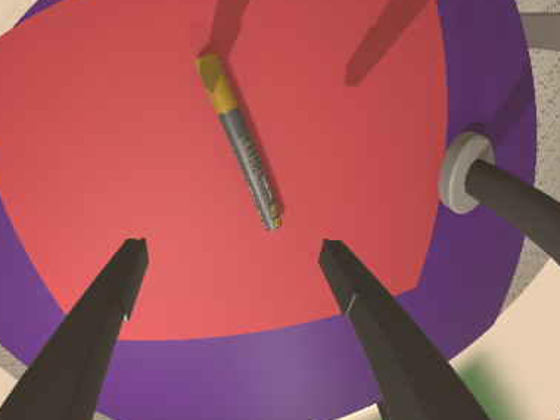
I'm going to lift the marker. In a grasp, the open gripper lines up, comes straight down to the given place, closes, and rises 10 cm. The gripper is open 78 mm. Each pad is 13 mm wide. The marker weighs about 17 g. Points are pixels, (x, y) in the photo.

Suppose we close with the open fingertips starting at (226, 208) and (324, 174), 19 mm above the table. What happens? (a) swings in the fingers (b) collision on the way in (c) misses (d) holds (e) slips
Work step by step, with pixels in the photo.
Way in: clear.
Between the pads: nothing. They close 3 mm short of it.
Answer: c
